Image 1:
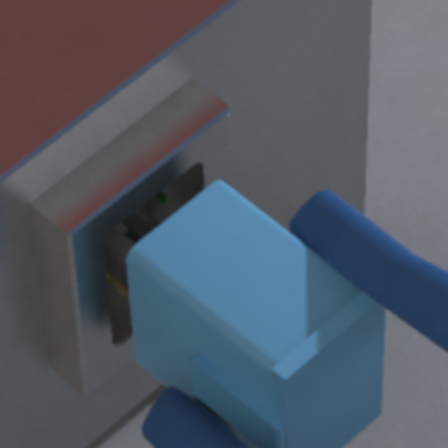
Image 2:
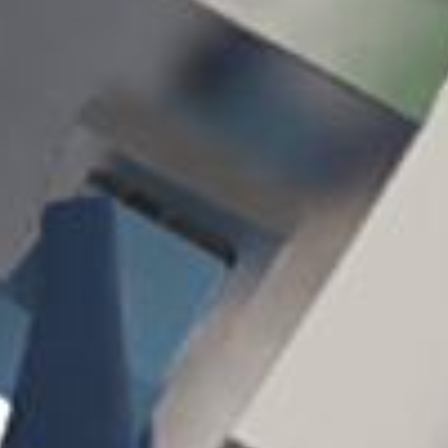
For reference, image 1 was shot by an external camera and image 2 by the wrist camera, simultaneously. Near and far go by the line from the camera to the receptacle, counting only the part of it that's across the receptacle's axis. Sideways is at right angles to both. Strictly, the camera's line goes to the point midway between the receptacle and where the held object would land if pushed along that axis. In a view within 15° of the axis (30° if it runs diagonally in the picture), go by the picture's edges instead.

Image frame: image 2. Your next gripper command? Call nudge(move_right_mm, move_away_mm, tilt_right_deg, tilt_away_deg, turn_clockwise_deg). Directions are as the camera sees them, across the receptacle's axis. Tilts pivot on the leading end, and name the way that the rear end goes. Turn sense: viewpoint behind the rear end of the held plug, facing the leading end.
nudge(0.0, -0.1, 0, 0, 0)

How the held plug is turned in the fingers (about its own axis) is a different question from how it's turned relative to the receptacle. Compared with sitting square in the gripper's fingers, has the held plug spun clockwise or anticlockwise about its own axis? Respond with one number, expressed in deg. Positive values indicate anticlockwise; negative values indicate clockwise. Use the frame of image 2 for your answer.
-30

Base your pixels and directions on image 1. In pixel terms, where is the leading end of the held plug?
(176, 271)

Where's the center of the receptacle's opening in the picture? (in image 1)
(157, 256)

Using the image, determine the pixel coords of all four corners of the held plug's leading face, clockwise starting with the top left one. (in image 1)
(123, 251), (221, 173), (225, 289), (133, 365)

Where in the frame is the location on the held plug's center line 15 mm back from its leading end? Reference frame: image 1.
(274, 349)

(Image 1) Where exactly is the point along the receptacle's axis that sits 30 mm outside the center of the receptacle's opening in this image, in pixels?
(356, 415)

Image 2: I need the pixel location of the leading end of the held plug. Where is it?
(136, 262)

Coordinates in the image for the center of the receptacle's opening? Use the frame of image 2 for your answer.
(146, 248)

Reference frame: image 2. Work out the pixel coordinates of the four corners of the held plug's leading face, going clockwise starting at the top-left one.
(82, 179), (232, 265), (188, 340), (47, 258)

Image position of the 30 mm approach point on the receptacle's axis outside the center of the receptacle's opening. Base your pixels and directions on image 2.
(40, 397)

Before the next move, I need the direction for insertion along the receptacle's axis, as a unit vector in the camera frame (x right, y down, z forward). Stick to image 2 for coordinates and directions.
[0.44, -0.45, 0.78]

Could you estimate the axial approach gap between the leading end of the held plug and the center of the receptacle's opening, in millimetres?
2.9

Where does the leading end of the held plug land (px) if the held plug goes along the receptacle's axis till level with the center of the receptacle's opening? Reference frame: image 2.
(145, 249)

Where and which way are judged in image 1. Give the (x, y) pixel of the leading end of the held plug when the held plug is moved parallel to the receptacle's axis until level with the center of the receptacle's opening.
(157, 256)
